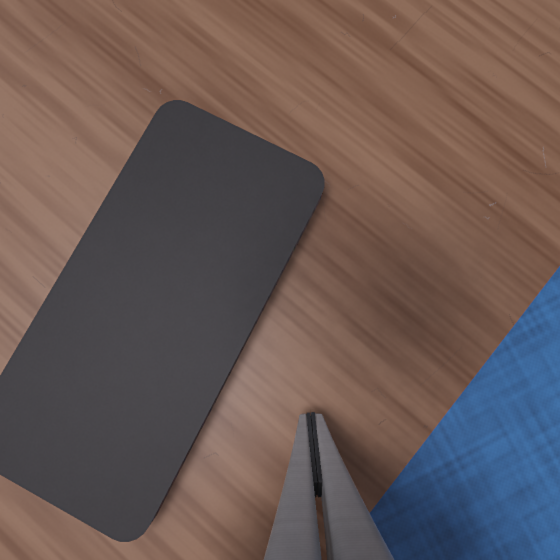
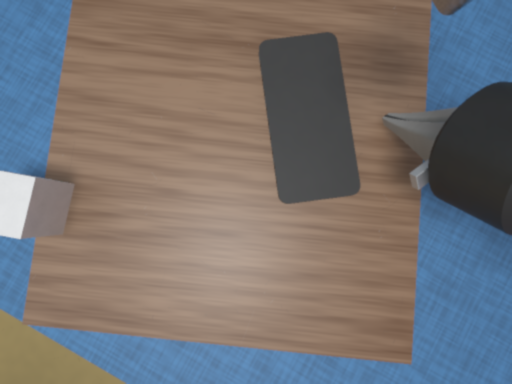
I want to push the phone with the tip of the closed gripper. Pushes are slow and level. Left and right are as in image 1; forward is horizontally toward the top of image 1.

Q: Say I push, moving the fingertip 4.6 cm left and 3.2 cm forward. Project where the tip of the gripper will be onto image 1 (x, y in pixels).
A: (180, 327)

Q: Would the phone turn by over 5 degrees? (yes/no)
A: no
